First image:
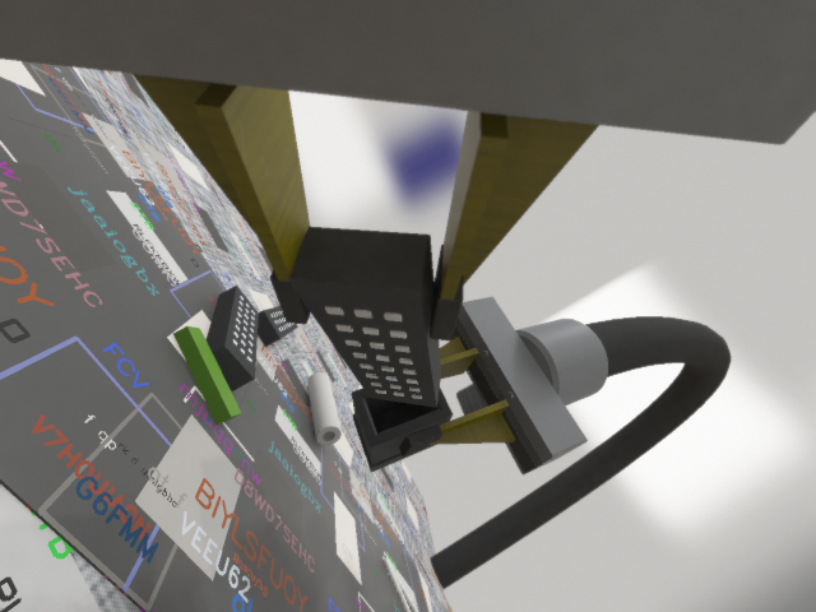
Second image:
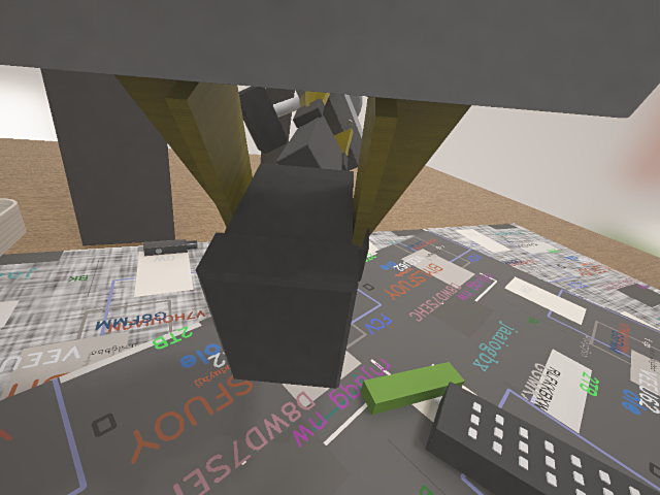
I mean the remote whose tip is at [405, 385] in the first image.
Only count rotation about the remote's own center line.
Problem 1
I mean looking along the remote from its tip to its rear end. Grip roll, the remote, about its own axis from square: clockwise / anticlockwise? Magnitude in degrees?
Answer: anticlockwise, 4°
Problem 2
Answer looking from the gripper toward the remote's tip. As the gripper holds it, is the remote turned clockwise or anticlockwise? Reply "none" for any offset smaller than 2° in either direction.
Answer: clockwise
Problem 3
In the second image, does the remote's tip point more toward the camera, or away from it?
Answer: toward
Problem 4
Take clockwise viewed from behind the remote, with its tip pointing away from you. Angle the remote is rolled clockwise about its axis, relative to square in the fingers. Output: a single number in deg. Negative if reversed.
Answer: +4
